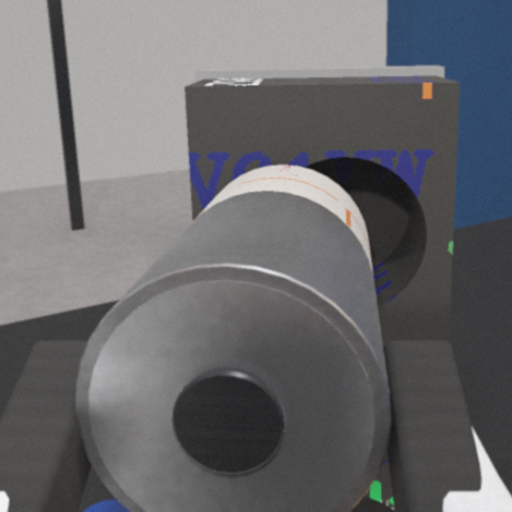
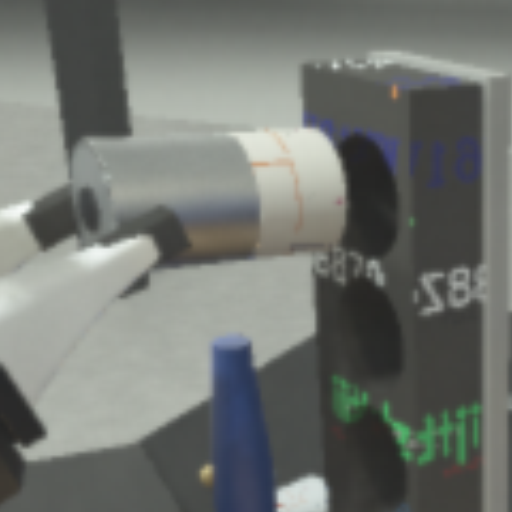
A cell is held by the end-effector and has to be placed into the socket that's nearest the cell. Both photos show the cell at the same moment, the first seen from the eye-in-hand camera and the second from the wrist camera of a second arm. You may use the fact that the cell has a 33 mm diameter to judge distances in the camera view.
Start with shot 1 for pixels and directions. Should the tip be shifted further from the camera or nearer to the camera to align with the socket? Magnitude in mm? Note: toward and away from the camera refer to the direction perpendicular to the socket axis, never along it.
Further, 1 mm
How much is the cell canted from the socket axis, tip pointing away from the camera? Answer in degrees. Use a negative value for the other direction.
2
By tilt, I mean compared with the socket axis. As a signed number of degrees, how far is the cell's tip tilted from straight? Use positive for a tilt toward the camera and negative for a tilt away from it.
-2°
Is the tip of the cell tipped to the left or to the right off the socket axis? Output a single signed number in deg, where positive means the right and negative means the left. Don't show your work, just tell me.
3
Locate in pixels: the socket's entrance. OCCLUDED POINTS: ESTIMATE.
[344, 238]
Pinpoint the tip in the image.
[283, 247]
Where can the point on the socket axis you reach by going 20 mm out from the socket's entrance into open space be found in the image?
[350, 272]
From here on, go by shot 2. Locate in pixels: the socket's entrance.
[364, 197]
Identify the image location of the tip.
[318, 190]
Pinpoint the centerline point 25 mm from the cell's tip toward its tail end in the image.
[232, 197]
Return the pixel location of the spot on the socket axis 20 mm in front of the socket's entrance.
[299, 206]
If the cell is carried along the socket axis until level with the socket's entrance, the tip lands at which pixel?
[341, 187]
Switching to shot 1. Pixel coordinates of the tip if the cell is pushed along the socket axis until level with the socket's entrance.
[285, 237]
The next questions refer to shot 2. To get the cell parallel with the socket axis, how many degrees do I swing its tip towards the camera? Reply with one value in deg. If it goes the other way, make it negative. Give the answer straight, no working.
-3
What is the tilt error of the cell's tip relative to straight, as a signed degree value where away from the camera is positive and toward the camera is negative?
-3°
